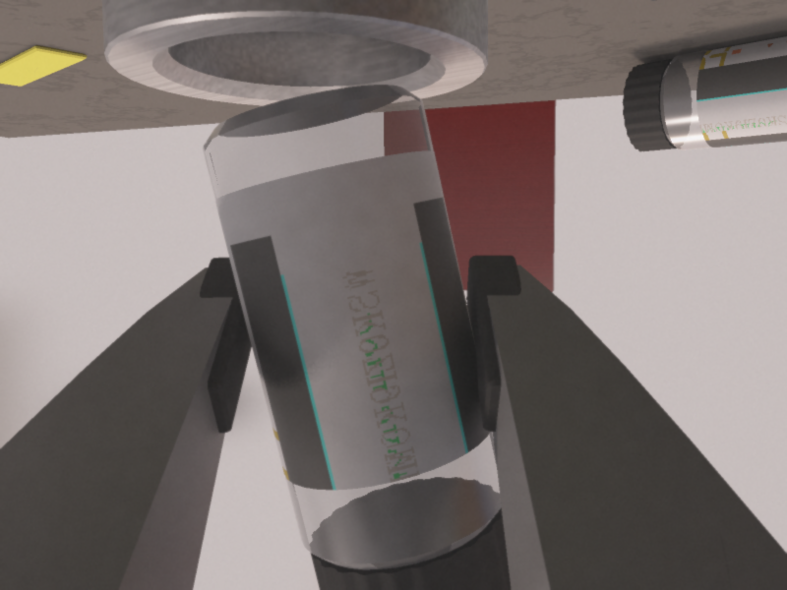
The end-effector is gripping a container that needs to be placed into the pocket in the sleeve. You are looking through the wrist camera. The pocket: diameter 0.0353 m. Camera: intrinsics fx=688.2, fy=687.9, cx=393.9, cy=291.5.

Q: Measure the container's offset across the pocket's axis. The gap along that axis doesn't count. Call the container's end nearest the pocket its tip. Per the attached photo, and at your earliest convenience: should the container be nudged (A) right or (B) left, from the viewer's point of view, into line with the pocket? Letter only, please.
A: B

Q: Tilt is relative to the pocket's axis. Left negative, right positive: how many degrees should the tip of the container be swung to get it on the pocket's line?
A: 12°

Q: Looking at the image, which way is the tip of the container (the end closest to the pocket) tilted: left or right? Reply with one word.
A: left

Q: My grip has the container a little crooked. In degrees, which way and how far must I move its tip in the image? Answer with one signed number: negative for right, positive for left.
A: -12°
